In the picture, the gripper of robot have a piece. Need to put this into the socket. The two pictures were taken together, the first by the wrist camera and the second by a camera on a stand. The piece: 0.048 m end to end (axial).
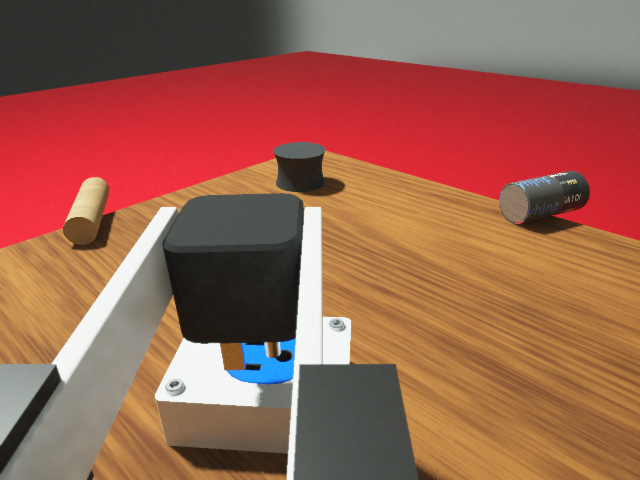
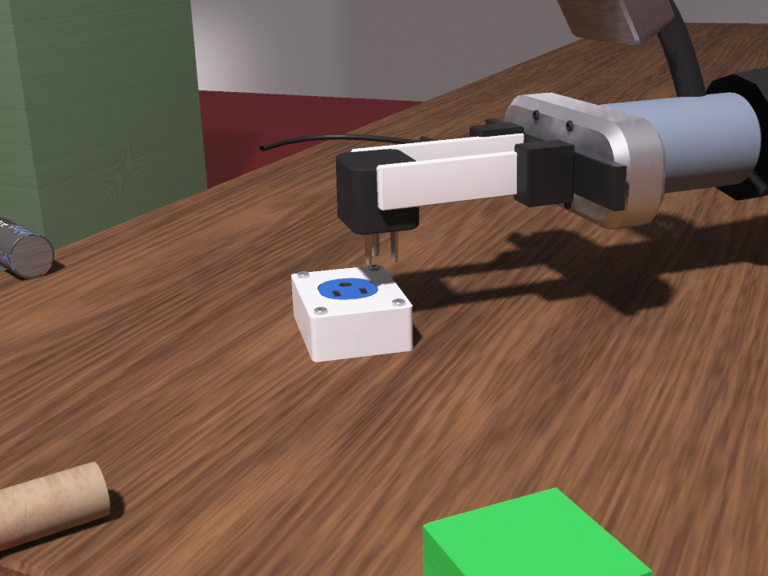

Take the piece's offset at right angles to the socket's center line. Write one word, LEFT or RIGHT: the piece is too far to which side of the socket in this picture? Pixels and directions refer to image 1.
LEFT

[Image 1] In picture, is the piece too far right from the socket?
No

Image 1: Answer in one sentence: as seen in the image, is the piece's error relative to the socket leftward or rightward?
Its error is leftward.

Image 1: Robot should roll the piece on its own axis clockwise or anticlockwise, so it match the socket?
clockwise

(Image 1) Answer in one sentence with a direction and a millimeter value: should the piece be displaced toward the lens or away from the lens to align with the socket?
It should be displaced 14.3 mm away from the lens.

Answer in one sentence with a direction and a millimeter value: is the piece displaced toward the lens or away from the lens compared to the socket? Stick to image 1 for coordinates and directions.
It is displaced 14.3 mm toward the lens.

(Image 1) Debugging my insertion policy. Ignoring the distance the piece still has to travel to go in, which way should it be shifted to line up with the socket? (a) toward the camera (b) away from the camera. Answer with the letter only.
b
